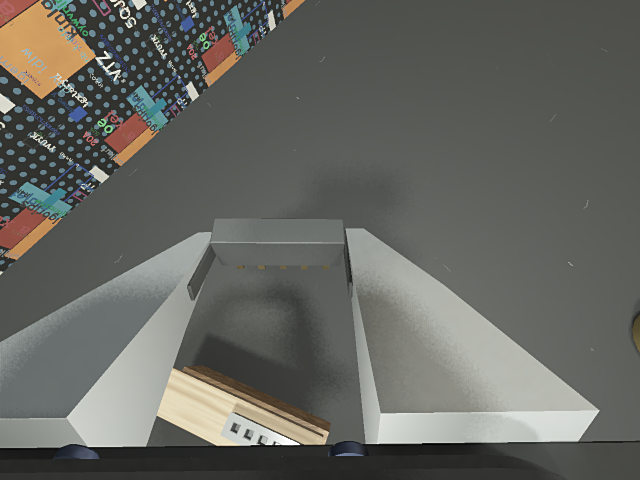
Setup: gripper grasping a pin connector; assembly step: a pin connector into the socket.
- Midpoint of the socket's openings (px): (262, 440)
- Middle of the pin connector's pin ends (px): (283, 266)
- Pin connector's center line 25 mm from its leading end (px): (278, 232)
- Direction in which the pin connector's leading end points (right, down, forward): [-0.03, 0.50, 0.86]
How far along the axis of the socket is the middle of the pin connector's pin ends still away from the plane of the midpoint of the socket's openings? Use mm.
Unclear when looking along the axis: about 67 to 89 mm. A look from the side would settle it.
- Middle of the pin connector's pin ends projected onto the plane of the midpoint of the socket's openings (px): (300, 321)
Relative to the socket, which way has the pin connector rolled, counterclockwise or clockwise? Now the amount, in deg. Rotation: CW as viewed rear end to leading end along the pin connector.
Counterclockwise, 22°
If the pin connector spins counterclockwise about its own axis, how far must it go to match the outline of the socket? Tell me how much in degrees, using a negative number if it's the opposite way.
-22
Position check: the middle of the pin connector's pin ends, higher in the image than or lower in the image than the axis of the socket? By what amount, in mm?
Higher, 62 mm
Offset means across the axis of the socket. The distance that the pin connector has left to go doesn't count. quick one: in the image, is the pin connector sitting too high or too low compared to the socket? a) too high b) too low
a
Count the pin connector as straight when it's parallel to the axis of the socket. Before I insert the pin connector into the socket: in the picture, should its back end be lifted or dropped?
Dropped
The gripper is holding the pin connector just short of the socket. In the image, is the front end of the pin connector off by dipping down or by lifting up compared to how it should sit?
down
